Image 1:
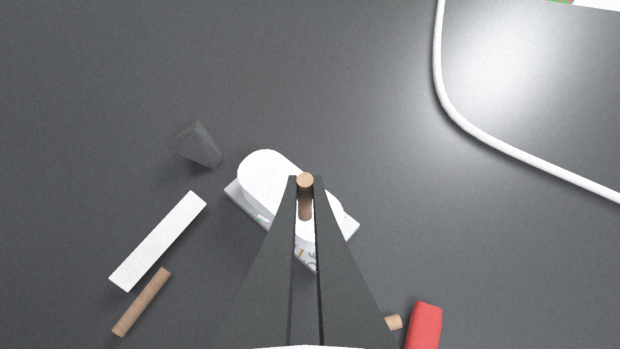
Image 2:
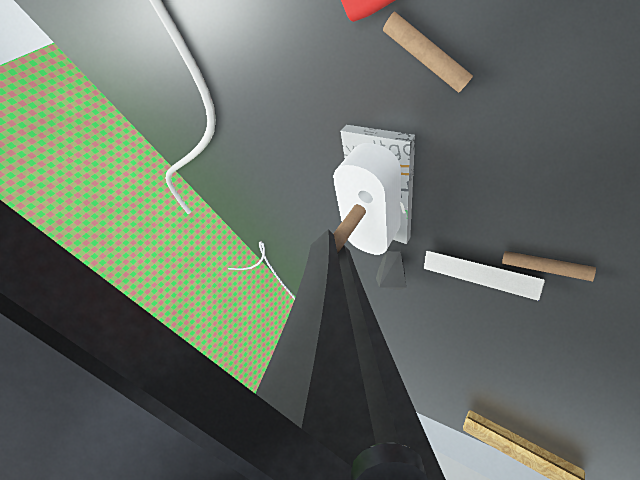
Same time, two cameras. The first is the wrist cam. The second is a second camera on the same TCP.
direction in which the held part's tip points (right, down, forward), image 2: [0.53, -0.70, 0.47]
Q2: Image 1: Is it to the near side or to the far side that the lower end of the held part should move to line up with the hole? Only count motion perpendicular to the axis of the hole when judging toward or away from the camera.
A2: far side
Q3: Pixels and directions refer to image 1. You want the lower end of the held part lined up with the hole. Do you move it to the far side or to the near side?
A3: far side
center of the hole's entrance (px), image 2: (365, 197)
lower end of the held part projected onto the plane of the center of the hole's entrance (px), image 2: (370, 194)
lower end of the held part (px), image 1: (304, 213)
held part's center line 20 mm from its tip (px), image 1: (304, 195)
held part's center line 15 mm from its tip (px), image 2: (343, 232)
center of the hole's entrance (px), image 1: (304, 214)
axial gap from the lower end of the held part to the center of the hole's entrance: 0.011 m
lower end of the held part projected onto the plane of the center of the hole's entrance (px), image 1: (304, 222)
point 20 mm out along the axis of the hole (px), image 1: (304, 197)
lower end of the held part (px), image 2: (359, 209)
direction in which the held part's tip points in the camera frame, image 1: [-0.01, 0.47, 0.88]
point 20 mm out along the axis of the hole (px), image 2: (345, 225)
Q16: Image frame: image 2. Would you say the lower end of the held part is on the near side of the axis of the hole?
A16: yes
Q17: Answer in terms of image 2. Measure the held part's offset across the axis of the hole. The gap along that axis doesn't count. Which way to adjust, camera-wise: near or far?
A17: Far.
